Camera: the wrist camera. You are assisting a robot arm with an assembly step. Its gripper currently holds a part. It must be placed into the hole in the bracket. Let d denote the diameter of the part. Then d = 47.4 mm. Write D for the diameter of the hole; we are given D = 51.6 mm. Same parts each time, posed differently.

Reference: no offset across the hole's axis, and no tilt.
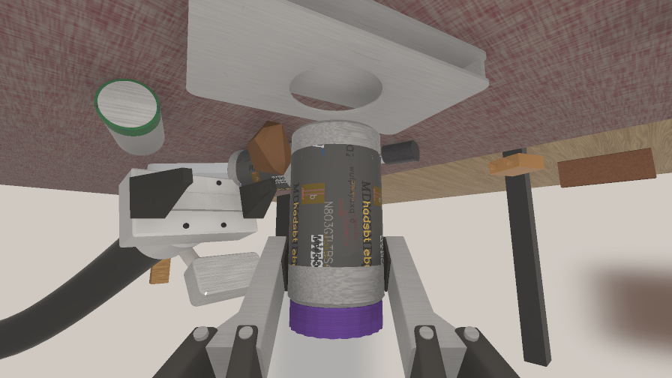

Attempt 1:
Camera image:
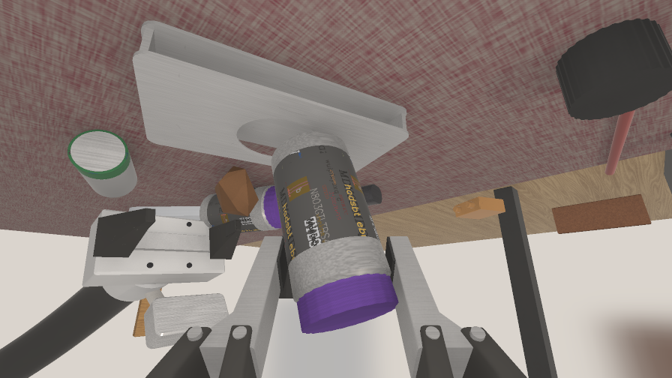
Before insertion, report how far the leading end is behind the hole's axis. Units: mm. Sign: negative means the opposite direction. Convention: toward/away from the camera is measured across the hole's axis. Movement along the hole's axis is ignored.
-4.3

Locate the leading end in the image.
(309, 157)

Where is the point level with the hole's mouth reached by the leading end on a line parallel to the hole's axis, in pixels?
(309, 141)

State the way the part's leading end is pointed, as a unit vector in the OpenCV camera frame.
[-0.24, -0.81, 0.53]

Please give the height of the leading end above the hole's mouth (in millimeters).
10.9 mm

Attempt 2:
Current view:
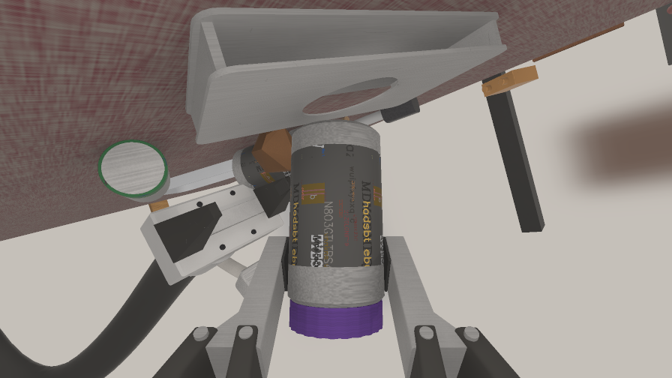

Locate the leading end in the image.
(336, 135)

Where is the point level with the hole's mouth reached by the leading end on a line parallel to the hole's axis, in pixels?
(327, 108)

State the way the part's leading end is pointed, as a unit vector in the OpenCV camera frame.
[0.00, -0.98, 0.17]

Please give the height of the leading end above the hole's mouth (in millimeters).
15.1 mm

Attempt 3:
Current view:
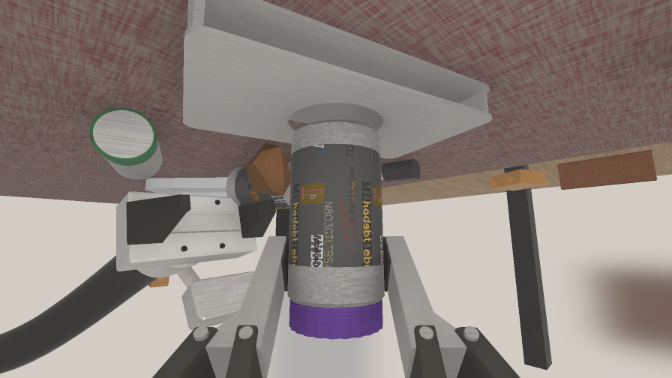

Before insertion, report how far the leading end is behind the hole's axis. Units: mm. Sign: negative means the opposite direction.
-0.2

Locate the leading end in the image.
(336, 135)

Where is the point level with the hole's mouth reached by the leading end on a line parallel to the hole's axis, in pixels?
(336, 126)

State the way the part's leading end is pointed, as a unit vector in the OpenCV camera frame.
[0.00, -0.98, 0.17]

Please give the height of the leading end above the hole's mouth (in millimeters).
5.6 mm

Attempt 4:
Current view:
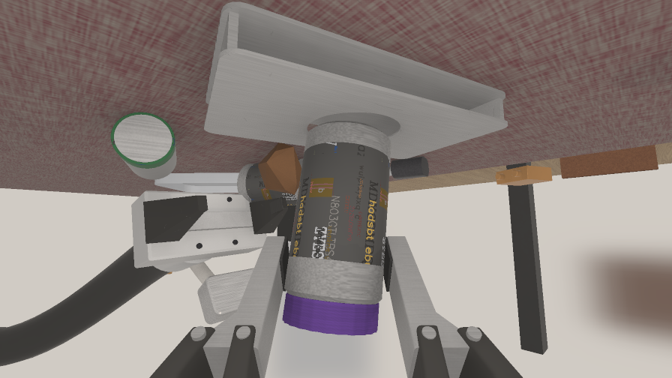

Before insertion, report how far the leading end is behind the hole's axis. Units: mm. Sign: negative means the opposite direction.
2.2

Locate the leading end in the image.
(348, 140)

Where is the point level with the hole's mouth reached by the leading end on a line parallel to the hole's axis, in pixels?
(348, 133)

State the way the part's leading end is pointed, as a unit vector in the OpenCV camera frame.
[0.11, -0.96, 0.27]

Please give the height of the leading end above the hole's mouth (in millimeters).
3.9 mm

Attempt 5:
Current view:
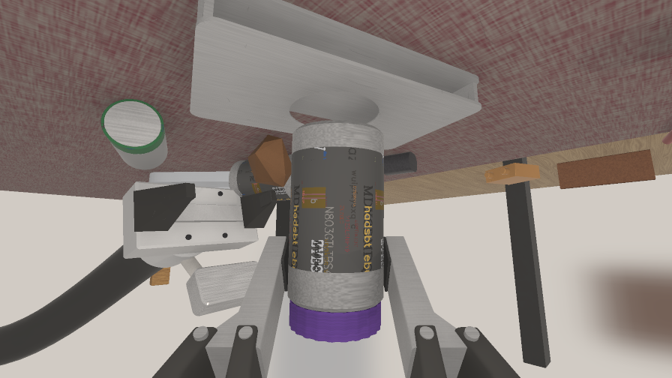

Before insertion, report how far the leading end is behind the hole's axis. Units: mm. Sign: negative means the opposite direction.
-13.2

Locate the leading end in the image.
(338, 133)

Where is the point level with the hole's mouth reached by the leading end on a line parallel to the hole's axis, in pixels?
(338, 104)

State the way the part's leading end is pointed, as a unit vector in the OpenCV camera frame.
[0.02, -1.00, 0.09]

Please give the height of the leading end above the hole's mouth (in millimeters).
16.0 mm

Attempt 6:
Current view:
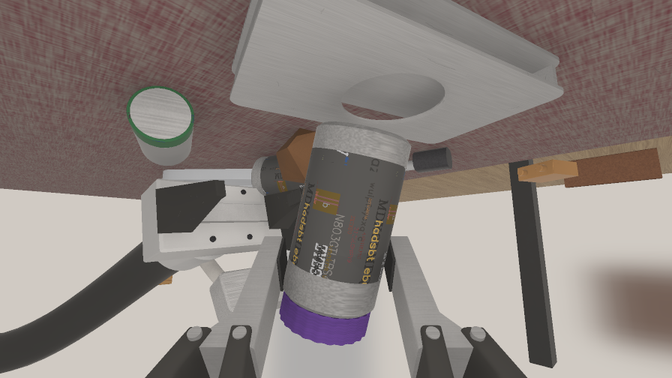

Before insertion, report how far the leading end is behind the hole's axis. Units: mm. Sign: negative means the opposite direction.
-3.4

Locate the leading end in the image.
(364, 134)

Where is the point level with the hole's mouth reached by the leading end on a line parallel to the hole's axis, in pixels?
(363, 102)

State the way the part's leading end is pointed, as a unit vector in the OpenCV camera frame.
[0.22, -0.98, -0.04]

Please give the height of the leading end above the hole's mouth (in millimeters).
17.1 mm

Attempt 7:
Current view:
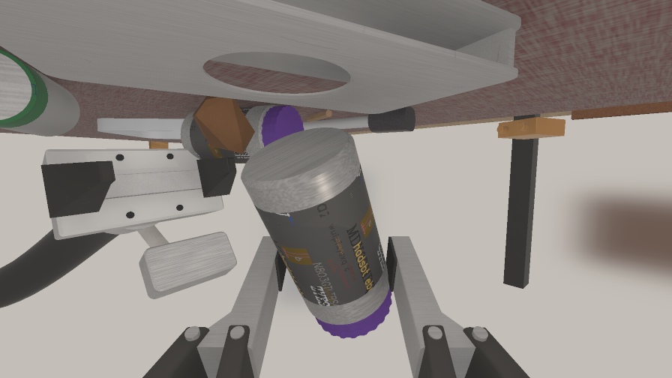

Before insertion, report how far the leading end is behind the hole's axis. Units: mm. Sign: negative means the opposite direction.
7.5

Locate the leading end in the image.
(295, 150)

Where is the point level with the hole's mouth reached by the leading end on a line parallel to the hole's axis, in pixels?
(295, 87)

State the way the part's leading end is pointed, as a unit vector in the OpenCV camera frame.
[-0.27, -0.82, -0.51]

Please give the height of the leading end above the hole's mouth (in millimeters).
24.7 mm
